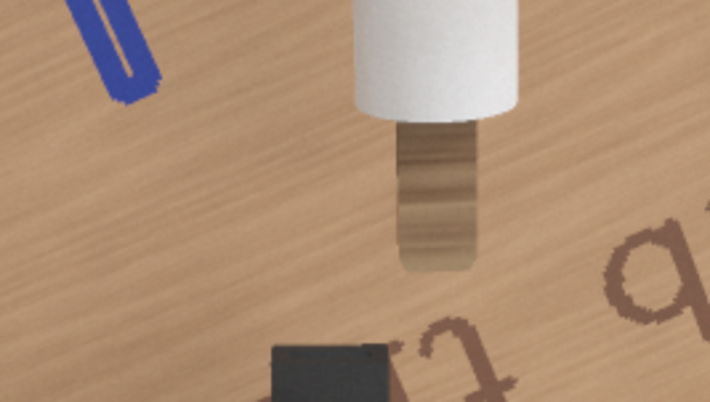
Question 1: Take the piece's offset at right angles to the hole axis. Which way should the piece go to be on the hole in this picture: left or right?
left

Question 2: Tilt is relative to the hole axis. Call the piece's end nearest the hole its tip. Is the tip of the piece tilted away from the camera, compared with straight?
Yes

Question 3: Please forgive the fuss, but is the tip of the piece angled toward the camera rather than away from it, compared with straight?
No

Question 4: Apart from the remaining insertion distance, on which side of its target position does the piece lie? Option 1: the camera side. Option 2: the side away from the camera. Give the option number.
1

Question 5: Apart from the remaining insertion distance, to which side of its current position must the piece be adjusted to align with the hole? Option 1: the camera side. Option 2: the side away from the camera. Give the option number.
2
